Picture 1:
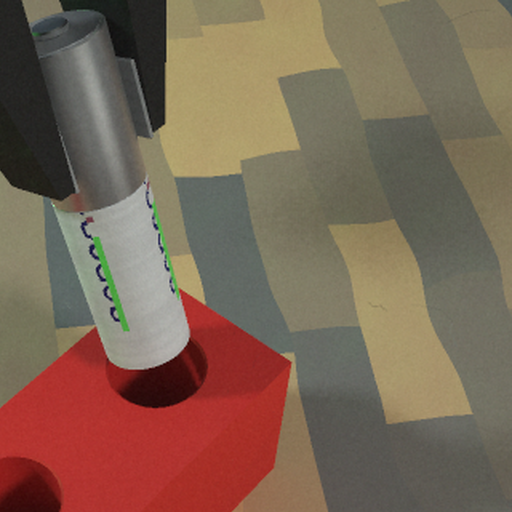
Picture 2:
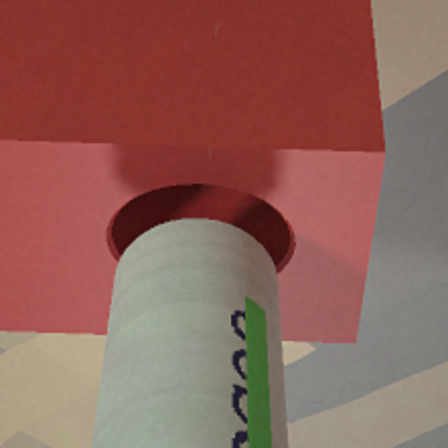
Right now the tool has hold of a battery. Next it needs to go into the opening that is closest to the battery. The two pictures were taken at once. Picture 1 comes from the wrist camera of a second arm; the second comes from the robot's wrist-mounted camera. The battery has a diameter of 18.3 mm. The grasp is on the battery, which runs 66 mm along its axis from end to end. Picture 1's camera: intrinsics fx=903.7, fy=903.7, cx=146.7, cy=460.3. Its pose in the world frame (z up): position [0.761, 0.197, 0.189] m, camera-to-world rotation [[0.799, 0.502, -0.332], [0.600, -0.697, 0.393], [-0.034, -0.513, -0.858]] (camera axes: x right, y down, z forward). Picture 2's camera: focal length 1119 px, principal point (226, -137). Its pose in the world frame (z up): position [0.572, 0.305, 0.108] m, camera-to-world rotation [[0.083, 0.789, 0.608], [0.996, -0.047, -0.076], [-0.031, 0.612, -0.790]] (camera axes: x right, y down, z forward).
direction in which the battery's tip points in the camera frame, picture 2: [0.00, -0.34, 0.94]
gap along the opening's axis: 6.7 mm
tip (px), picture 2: (196, 284)
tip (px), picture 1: (147, 342)
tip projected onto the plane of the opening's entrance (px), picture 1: (149, 361)
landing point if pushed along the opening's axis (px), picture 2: (199, 231)
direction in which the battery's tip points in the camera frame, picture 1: [0.24, 0.68, 0.69]
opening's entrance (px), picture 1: (156, 366)
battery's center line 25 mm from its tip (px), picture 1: (116, 242)
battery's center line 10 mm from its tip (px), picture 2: (193, 350)

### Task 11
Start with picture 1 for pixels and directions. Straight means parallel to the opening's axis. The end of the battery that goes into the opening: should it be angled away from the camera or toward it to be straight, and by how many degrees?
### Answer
Away from the camera, 14°

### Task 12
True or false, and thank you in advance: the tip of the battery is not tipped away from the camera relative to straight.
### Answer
True

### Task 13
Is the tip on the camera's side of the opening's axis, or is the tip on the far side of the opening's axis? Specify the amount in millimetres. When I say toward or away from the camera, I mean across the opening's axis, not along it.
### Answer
1.3 mm to the far side

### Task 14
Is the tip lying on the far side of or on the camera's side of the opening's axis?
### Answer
far side

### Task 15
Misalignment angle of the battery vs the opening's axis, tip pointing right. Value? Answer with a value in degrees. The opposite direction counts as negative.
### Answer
12

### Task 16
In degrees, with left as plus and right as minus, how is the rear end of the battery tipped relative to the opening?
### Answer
+12°
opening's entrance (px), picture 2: (200, 241)
